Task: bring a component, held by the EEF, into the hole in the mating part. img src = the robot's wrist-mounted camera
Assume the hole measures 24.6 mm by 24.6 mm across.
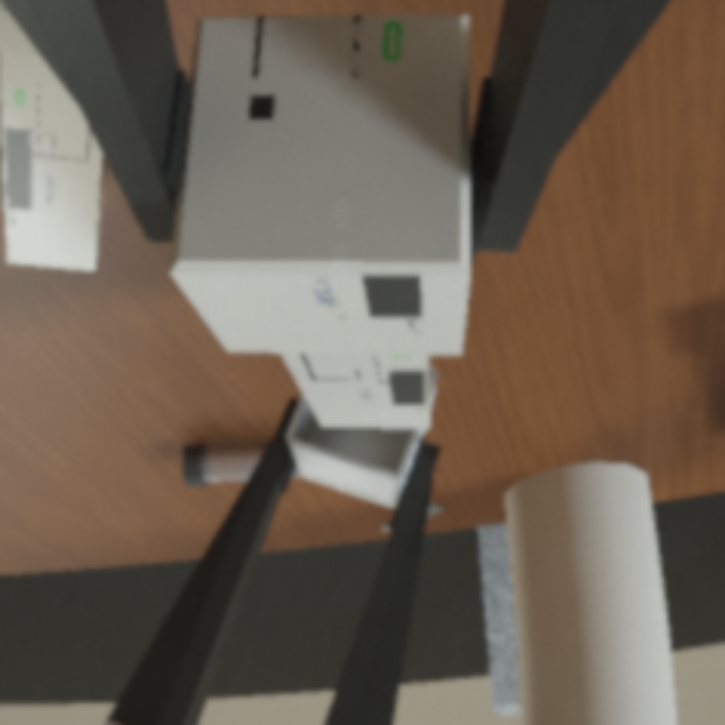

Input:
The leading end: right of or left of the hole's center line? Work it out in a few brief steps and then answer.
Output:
Leading end at (377, 375), hole at (363, 405)
Gap along the axis ≈ 16.5 mm
Pushed straight in, it lands at (376, 396)
Its miss has a component of 13.6 px right
Scale that way ≈ 4.51 px/mm
Offset = 13.6 / 4.51 = 3.0 mm
Answer: right

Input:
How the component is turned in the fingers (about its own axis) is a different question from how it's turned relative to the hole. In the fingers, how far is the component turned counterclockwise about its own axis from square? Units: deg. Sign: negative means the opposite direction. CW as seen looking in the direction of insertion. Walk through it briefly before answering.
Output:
Across its leading end, its midline runs from (326, 375) to (427, 376)
Square in the fingers, that would run from (326, 375) to (427, 376)
So it's rolled about 0°
Answer: 0

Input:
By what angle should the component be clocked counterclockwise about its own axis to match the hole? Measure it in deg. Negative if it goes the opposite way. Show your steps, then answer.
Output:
Across its leading end, its midline runs from (326, 375) to (427, 376)
Matched to the hole, that would run from (329, 360) to (424, 391)
So it's rolled about 18° counterclockwise
Answer: -18

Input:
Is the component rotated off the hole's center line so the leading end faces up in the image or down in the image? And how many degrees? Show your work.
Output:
Leading end at (377, 375)
50 mm back along its center line: (361, 307)
If it were straight, that would be at (377, 289)
The difference has a component of 17.1 px down in the image
At about 5.76 px/mm, that's 17.1 / 5.76 = 3.0 mm
Its rear end leans asin(3.0 / 50) = 3° that way, so its leading end points up in the image
Answer: up, 3 degrees

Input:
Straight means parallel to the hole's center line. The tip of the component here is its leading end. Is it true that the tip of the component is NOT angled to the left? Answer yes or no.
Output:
yes

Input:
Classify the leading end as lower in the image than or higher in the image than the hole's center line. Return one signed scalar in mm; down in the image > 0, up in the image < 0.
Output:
-2.0

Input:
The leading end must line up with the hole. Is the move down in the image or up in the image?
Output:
down

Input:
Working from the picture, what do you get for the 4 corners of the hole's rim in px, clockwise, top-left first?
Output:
(329, 338), (433, 372), (397, 474), (291, 438)

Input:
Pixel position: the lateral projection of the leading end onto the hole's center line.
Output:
(362, 385)
